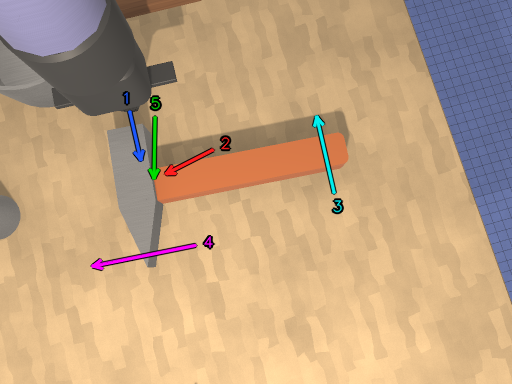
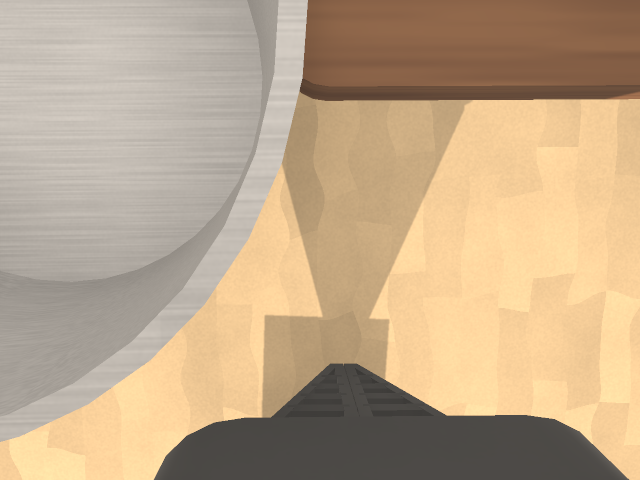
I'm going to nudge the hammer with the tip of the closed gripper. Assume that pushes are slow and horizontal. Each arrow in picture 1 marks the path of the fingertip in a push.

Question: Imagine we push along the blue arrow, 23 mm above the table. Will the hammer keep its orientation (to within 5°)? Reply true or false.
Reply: true
